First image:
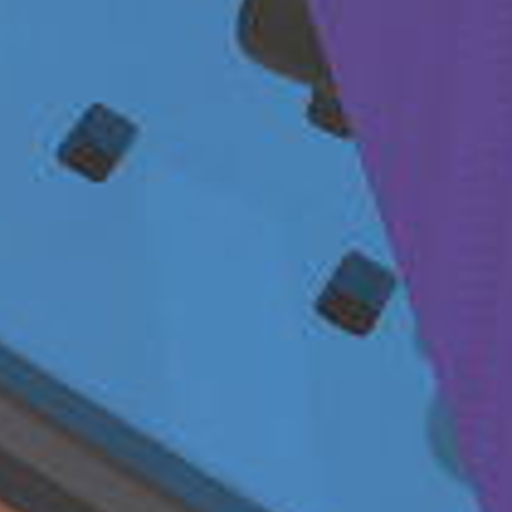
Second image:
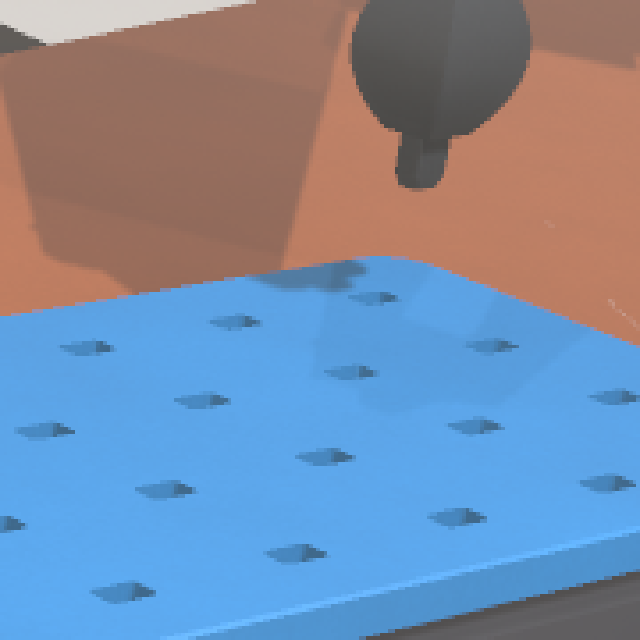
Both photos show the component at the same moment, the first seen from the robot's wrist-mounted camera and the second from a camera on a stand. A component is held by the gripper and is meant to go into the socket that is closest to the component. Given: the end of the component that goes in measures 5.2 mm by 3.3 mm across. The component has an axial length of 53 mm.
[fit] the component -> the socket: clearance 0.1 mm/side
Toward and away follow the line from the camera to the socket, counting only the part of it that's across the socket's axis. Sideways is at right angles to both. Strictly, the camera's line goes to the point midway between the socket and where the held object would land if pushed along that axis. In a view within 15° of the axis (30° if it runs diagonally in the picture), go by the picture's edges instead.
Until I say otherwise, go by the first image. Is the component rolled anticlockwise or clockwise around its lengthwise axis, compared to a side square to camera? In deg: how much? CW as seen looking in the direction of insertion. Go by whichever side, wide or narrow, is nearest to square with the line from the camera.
2° clockwise
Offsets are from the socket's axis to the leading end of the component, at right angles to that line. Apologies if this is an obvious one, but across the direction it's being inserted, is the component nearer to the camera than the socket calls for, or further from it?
further
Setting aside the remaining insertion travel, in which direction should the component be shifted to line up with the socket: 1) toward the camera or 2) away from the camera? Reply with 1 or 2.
1
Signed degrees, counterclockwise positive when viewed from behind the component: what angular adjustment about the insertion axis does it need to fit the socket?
-8
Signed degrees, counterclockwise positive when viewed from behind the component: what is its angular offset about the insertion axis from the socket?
+8
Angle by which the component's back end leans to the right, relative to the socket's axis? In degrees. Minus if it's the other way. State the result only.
0
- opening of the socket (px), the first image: (356, 294)
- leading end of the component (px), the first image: (340, 108)
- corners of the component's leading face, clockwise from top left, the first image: (330, 76), (371, 92), (350, 142), (309, 125)
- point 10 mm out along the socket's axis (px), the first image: (395, 201)
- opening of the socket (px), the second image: (374, 298)
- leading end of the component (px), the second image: (417, 186)
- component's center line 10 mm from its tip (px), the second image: (433, 93)
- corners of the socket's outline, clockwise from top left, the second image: (344, 296), (380, 290), (403, 299), (367, 305)
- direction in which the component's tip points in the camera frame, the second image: [-0.11, 0.91, 0.41]
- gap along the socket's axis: 14 mm
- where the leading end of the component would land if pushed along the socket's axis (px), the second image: (399, 311)
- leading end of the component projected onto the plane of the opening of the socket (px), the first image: (290, 241)
